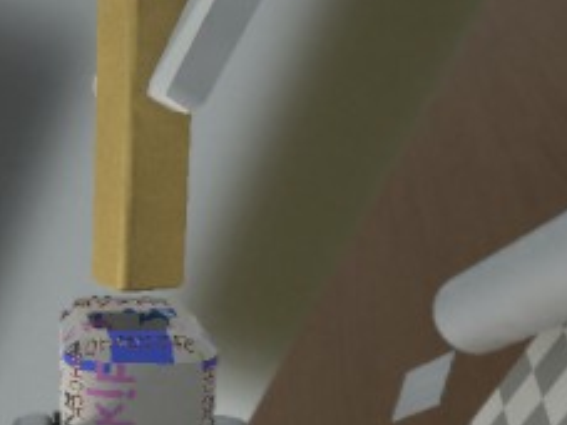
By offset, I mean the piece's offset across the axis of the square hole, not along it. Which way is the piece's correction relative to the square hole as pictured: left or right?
Left

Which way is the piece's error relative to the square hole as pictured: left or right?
Right
